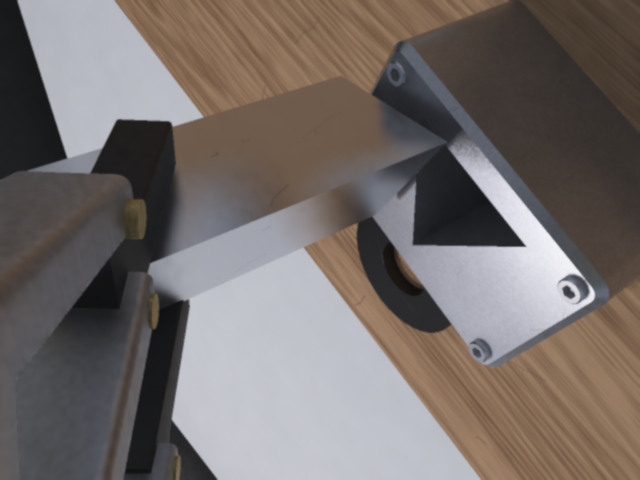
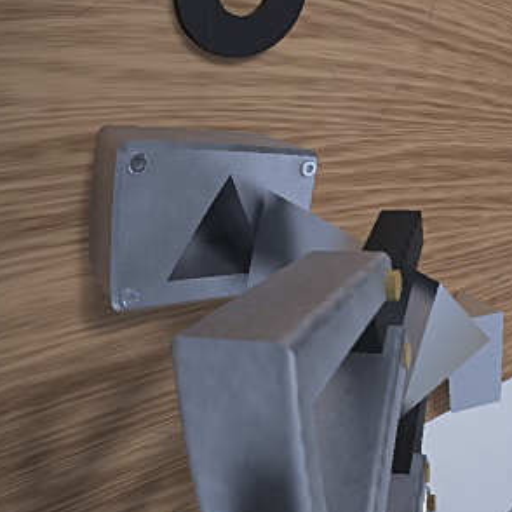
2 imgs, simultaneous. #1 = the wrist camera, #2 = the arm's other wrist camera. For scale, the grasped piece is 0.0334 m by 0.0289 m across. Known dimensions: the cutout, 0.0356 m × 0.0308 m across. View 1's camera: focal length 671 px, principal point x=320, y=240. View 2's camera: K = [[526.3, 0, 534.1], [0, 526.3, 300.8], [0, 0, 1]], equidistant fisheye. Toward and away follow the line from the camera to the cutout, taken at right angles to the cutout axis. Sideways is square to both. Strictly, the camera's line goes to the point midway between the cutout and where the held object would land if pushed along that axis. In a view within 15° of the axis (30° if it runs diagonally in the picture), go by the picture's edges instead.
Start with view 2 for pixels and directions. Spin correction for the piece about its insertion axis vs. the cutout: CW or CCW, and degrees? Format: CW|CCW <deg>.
CW 25

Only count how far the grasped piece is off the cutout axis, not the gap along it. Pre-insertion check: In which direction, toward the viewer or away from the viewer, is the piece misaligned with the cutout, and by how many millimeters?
Away from the viewer, 15.6 mm

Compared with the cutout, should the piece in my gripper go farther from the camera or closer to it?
It should go closer to the camera.

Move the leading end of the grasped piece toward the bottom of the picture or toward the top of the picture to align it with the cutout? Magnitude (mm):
Down, 9.6 mm

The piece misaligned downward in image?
No

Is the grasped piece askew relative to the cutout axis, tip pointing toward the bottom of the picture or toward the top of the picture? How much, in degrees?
Up, 1 degree

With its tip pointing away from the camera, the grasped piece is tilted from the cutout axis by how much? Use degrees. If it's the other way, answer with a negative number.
-3
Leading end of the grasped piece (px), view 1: x=385, y=145
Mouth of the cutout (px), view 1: x=449, y=202
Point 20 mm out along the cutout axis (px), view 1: x=381, y=240
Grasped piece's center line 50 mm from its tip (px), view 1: x=182, y=224
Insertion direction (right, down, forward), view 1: [0.78, -0.41, 0.47]
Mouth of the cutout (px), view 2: x=222, y=243
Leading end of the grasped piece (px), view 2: x=280, y=244
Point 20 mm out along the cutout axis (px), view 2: x=251, y=265
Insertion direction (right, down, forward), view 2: [-0.81, -0.37, 0.46]
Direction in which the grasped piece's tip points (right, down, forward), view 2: [-0.82, -0.40, 0.41]
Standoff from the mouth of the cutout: 4.5 mm
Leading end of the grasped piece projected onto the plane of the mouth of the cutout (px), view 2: x=274, y=240
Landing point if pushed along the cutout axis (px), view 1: x=399, y=138
